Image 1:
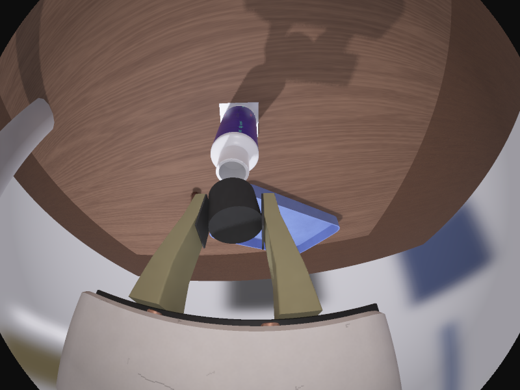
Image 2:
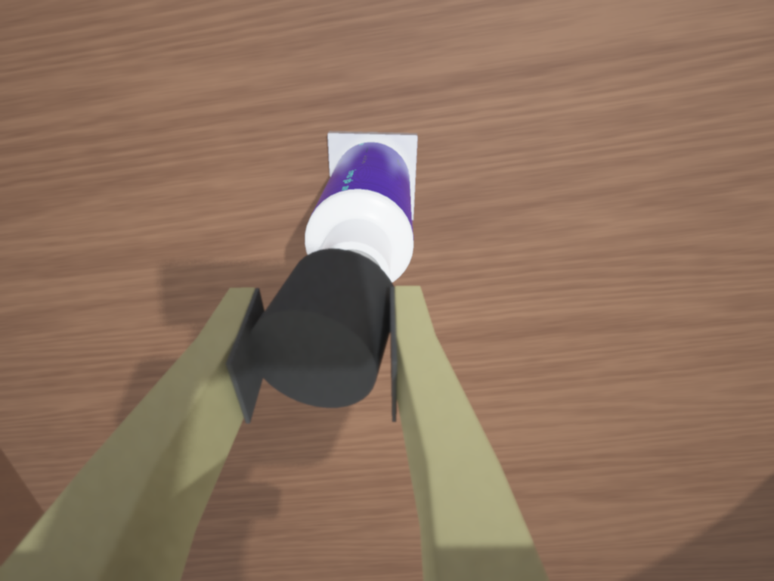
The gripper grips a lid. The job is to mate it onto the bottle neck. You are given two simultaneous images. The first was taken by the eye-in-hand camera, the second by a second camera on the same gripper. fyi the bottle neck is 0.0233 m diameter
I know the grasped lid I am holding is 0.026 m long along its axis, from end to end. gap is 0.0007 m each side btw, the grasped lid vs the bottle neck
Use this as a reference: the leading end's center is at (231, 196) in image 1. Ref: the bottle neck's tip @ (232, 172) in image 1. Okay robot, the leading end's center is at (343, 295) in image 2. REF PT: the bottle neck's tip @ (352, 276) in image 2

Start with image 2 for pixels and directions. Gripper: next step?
Tilt the lid's back end 8° right and 7° towards the camera, pivoting on its leading end. Move the lid 1.4 mm right and 4.5 mm away from the camera. Then guide it straight on.
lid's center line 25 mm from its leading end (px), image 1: (236, 226)
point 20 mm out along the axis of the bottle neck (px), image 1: (230, 192)
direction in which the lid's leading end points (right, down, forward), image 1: [-0.21, -0.62, 0.76]
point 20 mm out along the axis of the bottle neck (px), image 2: (345, 312)
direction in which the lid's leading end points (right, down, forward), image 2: [0.19, -0.57, 0.80]
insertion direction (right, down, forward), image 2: [0.03, -0.52, 0.86]
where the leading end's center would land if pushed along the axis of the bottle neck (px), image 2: (350, 263)
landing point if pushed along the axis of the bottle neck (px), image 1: (233, 178)
